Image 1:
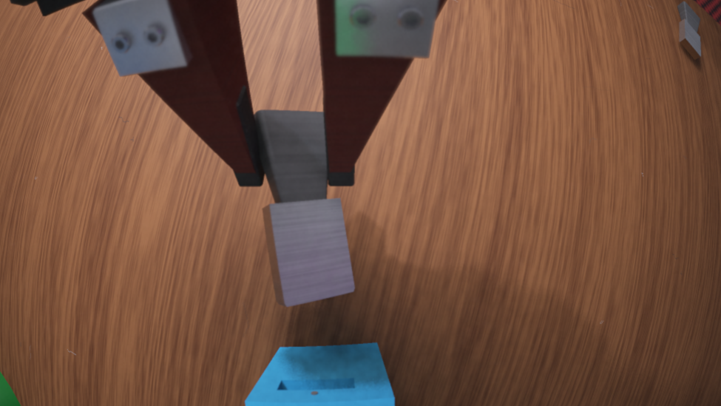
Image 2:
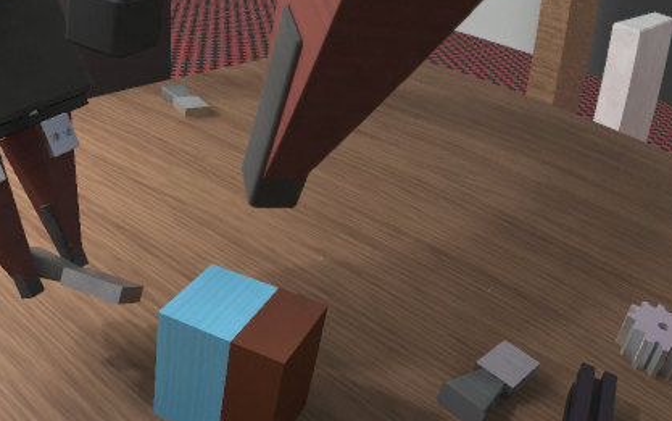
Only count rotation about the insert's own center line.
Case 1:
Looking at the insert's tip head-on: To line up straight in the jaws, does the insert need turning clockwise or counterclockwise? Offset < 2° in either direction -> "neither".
counterclockwise
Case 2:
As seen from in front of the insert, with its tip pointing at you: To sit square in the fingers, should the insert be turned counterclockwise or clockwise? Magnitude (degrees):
counterclockwise, 29.6°
